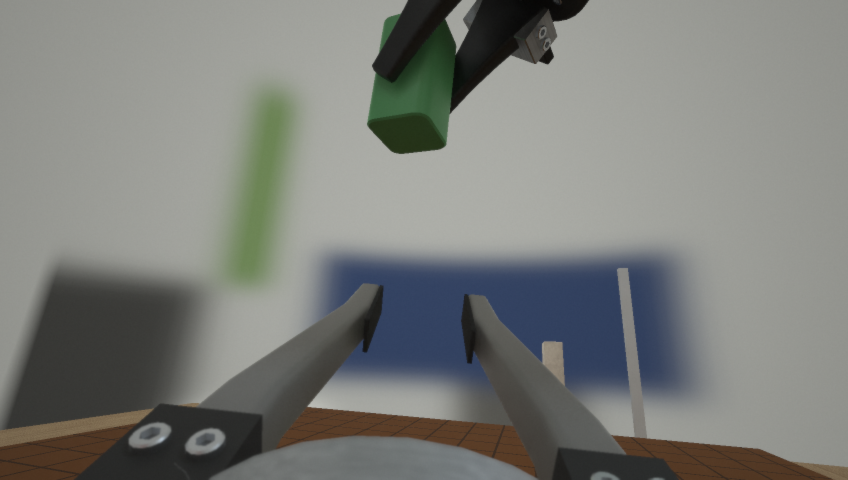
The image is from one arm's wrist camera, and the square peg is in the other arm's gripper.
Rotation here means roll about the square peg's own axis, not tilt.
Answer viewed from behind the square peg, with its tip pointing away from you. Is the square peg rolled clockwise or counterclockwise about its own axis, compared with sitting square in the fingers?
counterclockwise
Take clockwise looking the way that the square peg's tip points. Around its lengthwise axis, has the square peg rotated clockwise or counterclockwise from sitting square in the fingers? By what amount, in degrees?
9° counterclockwise
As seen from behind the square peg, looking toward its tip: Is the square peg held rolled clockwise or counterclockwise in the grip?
counterclockwise
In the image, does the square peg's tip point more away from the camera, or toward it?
toward
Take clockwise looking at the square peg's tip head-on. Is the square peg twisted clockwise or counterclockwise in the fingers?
clockwise
